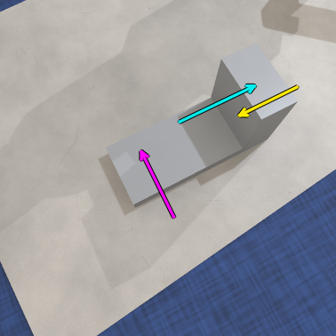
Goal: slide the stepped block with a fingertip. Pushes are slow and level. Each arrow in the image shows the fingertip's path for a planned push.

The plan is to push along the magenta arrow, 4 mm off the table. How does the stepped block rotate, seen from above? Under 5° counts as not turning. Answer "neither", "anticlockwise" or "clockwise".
clockwise

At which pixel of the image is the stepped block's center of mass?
(216, 123)
